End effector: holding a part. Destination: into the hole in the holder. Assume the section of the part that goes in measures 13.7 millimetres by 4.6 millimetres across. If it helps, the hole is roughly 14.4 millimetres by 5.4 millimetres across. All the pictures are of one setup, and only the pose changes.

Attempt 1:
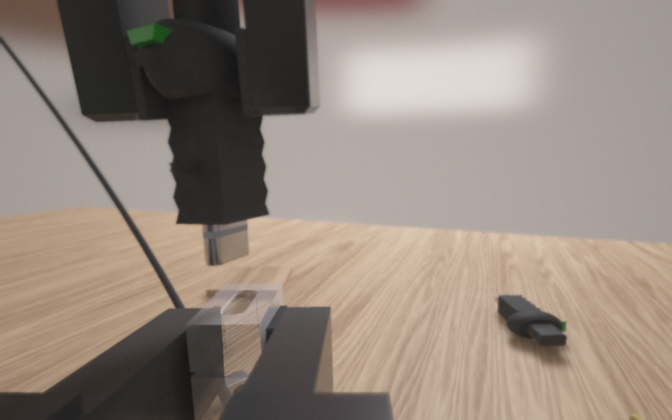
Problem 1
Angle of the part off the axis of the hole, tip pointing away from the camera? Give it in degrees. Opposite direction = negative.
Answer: -3
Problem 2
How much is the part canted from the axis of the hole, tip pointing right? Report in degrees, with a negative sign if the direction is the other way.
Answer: 0
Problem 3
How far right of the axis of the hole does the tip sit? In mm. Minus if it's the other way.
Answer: -1.9
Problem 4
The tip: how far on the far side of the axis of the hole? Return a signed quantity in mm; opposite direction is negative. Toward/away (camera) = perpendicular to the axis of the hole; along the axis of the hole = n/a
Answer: 2.0
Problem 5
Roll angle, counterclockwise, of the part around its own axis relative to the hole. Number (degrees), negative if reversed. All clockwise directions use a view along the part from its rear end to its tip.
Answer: -20

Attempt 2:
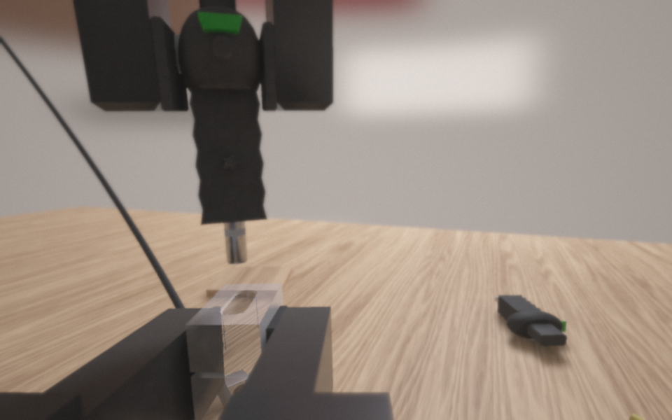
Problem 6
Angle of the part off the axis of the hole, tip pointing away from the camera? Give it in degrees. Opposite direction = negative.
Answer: 0
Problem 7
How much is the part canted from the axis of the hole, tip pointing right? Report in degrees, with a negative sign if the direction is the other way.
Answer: 0
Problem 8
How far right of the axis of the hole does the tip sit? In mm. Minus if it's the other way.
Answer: 0.0
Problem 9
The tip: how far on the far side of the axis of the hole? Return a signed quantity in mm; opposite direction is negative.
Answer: 0.0
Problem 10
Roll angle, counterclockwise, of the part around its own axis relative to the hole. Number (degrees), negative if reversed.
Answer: 20

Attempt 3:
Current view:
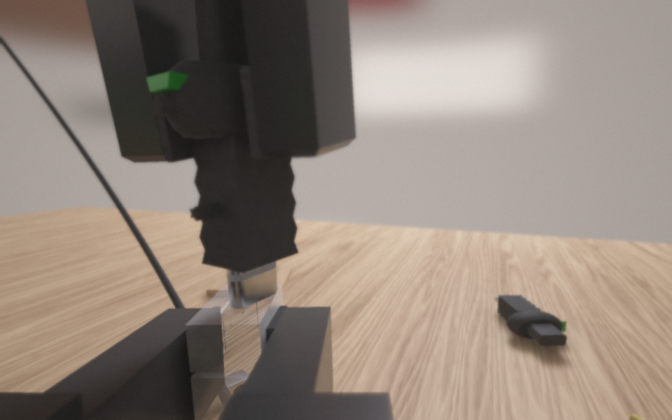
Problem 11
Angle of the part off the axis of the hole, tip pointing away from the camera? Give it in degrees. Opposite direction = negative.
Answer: 0
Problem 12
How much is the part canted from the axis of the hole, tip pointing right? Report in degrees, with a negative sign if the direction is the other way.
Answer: 0
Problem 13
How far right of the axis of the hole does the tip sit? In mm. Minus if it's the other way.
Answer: 3.5
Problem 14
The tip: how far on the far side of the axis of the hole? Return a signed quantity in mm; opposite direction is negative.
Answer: -3.6
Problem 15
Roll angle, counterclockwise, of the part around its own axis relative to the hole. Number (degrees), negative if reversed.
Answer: -32

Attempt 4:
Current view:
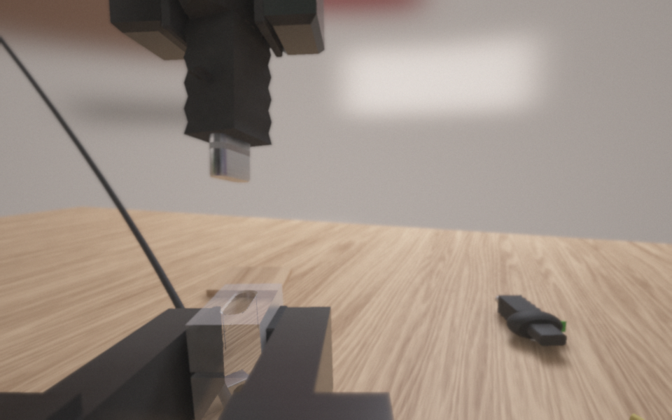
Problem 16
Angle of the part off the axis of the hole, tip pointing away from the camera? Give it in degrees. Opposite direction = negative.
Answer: -11
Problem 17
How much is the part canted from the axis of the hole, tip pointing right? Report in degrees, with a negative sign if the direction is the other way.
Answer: -4
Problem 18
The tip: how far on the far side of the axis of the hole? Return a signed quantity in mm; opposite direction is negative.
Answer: 6.1
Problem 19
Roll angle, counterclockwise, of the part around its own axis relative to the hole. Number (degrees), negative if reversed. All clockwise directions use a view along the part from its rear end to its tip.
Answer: -16

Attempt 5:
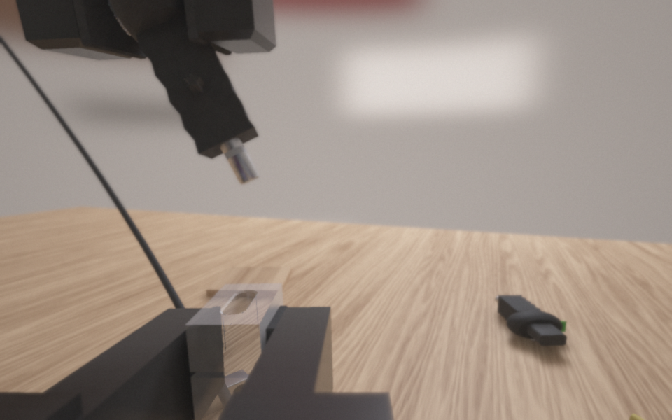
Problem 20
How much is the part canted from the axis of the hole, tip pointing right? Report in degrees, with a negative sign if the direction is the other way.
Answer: 24
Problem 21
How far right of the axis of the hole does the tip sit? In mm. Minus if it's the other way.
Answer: 4.7
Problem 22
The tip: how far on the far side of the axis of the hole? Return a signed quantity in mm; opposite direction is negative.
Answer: 4.9
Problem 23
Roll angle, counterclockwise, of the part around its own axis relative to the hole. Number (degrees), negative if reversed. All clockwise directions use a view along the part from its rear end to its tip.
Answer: 12

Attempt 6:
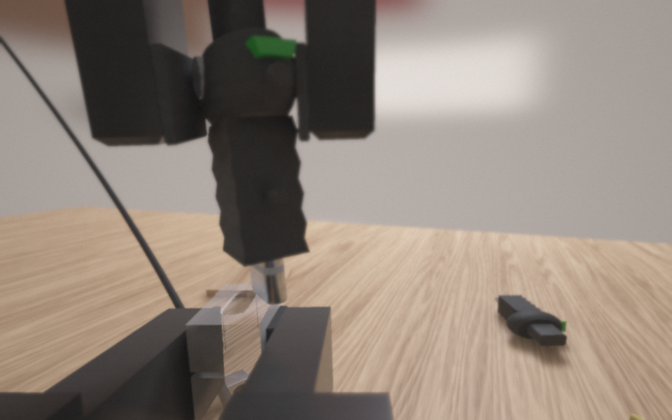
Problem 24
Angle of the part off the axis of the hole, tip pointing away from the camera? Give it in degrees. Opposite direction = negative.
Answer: -1
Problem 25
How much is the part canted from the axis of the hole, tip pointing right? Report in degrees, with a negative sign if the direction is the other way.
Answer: 3
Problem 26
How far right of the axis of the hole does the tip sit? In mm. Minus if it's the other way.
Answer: 6.7
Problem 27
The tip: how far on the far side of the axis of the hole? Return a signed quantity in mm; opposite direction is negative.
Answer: -10.2
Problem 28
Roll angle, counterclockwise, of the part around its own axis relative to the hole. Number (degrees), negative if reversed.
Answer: 33
